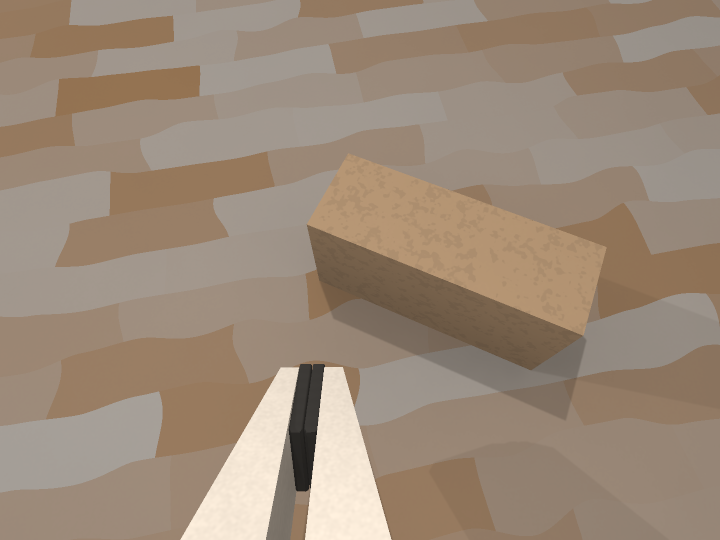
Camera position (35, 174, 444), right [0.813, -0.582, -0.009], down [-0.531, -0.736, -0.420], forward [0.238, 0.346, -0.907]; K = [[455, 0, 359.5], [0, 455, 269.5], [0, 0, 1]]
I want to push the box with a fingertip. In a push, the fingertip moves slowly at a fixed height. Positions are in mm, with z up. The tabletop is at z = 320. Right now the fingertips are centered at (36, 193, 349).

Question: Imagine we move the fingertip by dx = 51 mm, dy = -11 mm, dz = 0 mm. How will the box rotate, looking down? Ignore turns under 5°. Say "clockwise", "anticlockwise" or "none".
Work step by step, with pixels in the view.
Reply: The push goes from (314, 392) to (530, 297).
In the view, it goes mostly right.
The center of mass is at (443, 266). Projected to the push's height, it's at (451, 244).
The push's line passes below the center of mass.
Pushing right, below the center of mass, turns it counterclockwise.
Answer: anticlockwise
